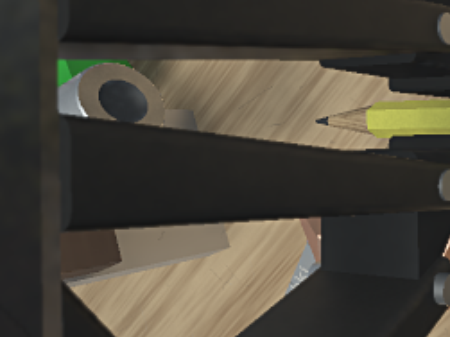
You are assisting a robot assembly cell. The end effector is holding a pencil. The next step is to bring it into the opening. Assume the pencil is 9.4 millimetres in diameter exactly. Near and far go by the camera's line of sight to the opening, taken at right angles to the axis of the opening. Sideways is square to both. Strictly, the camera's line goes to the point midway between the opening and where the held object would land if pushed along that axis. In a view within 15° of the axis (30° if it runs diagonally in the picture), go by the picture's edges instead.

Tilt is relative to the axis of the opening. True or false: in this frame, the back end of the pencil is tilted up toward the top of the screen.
False
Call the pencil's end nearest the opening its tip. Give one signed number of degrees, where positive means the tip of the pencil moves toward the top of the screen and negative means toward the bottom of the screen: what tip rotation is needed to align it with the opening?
-18
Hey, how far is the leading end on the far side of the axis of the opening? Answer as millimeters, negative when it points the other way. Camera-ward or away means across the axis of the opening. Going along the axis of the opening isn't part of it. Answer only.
12.5
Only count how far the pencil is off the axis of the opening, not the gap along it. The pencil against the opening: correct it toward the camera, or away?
toward the camera
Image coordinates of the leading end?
(316,121)
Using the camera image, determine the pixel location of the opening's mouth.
(124,101)
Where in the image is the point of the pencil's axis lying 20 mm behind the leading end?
(378,120)
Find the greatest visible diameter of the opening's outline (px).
53
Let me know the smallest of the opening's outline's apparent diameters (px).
39
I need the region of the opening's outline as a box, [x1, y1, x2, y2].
[98, 79, 147, 122]
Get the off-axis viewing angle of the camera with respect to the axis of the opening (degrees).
39
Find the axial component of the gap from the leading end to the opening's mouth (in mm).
37.6
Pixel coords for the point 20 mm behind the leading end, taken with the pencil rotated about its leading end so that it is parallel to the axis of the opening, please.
(373,93)
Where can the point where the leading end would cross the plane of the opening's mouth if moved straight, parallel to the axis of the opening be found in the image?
(222,167)
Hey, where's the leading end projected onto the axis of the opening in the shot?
(222,42)
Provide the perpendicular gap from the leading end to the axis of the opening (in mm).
30.4
